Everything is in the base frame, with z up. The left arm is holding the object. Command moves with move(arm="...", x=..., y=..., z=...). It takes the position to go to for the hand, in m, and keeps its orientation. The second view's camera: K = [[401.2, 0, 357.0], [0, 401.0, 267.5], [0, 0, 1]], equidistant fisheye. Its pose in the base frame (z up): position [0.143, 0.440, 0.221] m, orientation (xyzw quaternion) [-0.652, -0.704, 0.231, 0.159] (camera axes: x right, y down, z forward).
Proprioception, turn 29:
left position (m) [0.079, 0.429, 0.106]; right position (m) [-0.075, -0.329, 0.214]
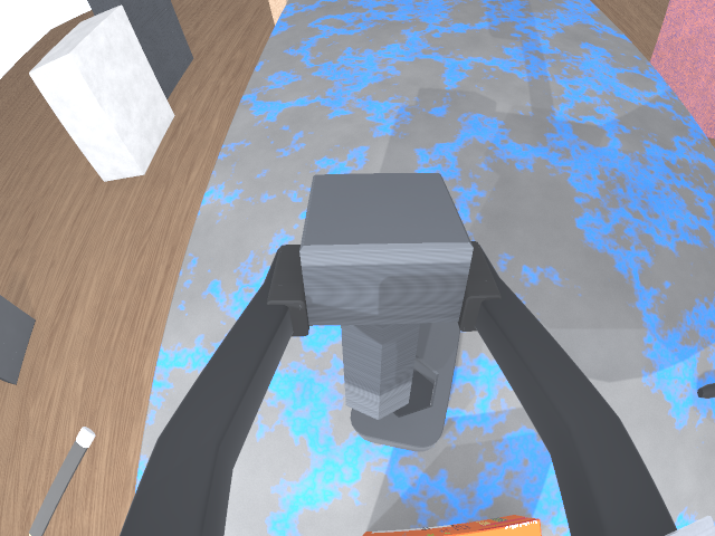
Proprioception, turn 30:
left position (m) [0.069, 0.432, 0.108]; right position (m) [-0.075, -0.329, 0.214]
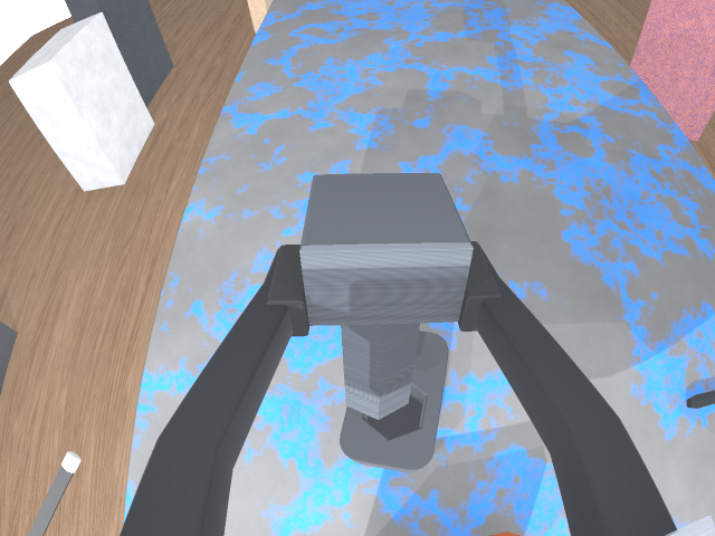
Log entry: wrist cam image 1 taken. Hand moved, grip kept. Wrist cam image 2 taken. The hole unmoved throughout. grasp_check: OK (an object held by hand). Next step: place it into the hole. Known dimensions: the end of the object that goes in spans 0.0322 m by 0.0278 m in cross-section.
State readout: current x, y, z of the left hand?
[0.069, 0.432, 0.108]

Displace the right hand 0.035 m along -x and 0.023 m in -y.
move(arm="right", x=-0.110, y=-0.352, z=0.214)
